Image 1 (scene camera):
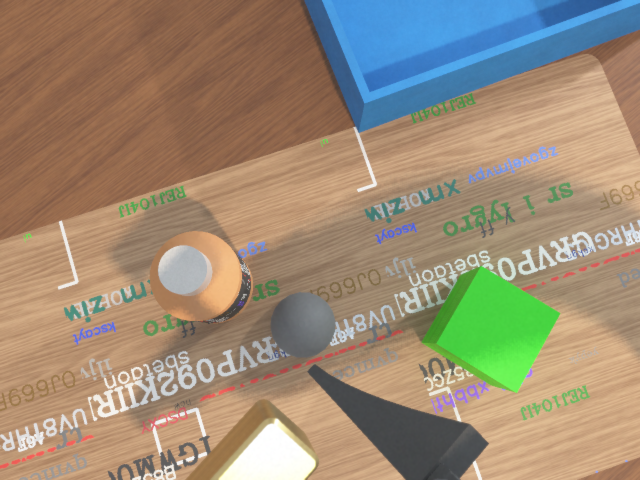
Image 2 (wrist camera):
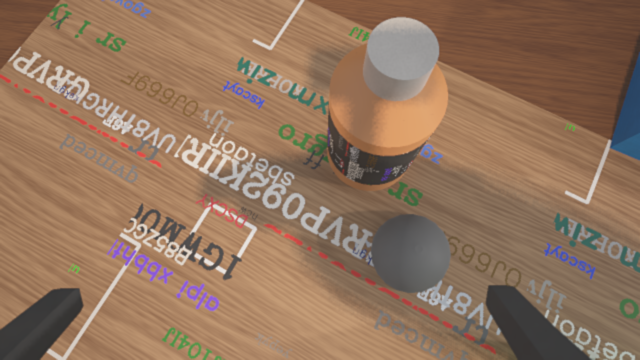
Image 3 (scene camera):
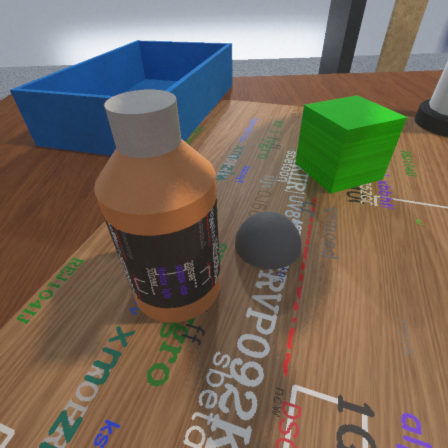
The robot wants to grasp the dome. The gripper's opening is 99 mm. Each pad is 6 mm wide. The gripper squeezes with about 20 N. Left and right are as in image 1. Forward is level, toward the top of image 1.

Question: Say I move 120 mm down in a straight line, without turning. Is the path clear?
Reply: Yes
